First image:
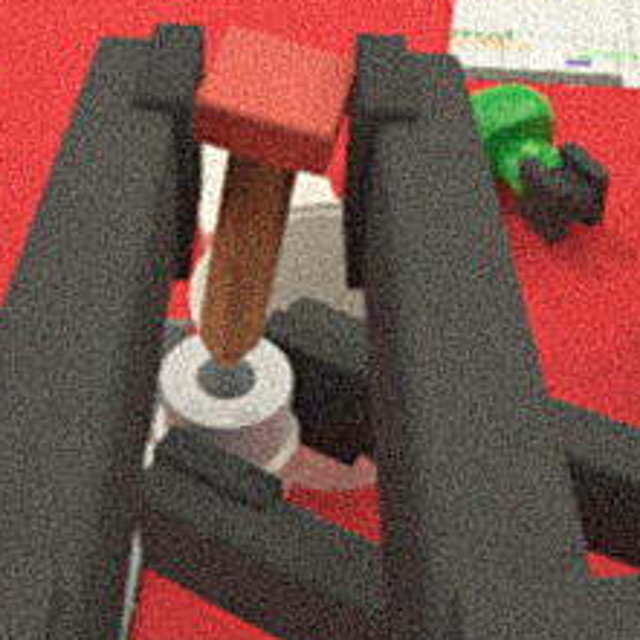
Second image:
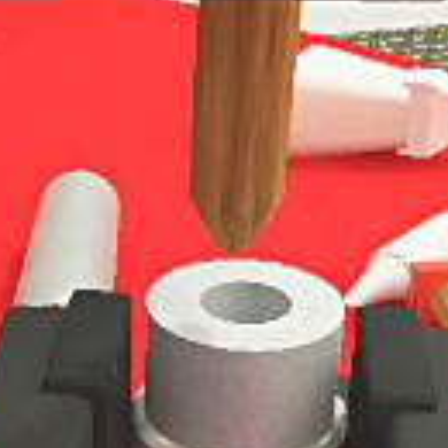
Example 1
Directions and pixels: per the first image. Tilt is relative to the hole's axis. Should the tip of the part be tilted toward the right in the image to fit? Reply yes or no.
yes

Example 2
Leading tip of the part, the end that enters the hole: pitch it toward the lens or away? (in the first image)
Toward the lens

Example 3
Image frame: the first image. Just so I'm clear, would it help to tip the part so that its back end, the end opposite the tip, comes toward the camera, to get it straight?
No

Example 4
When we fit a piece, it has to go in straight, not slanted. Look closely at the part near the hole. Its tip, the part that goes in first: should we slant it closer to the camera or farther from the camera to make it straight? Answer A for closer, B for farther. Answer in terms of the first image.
A

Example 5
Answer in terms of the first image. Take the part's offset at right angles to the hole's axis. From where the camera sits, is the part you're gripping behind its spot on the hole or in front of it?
In front
